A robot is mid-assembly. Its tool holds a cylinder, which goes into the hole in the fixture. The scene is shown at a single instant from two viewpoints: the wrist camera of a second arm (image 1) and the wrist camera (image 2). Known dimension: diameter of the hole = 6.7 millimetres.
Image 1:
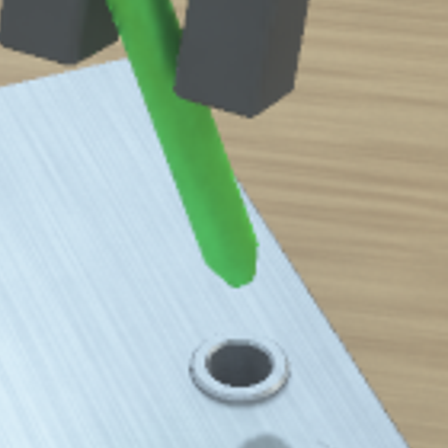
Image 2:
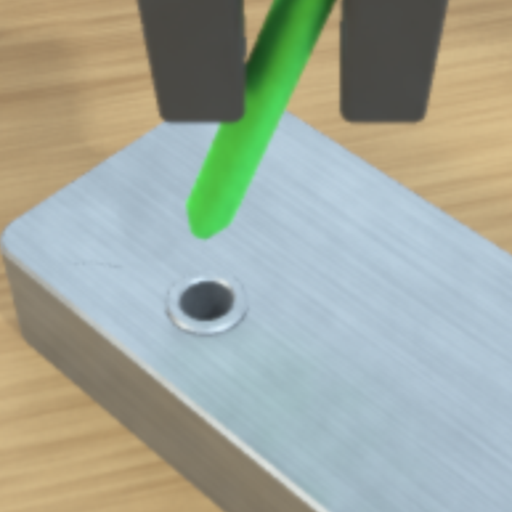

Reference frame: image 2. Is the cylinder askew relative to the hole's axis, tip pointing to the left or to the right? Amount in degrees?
left, 20°
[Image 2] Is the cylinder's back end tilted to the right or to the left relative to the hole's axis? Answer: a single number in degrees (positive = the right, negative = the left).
20
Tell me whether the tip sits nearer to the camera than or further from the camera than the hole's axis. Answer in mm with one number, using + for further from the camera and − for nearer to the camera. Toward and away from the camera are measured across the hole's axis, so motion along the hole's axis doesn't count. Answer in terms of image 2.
0.4
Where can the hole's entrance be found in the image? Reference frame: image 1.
(239, 362)
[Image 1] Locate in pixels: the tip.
(241, 278)
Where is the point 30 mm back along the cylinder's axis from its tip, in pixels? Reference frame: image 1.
(150, 32)
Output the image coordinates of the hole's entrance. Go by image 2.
(206, 298)
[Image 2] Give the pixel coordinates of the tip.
(201, 229)
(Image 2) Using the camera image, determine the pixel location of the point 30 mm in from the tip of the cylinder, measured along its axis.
(285, 42)
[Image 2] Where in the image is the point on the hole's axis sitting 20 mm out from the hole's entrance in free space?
(198, 186)
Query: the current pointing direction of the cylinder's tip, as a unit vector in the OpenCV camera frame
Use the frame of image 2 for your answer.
[-0.34, 0.61, 0.71]
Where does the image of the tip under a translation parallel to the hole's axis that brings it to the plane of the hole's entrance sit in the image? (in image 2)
(206, 296)
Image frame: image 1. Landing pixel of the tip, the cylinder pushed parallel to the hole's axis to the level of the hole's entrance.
(238, 365)
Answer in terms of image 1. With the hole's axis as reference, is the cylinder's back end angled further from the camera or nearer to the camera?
further
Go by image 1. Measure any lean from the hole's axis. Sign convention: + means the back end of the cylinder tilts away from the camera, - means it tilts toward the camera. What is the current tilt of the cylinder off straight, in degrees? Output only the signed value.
+8
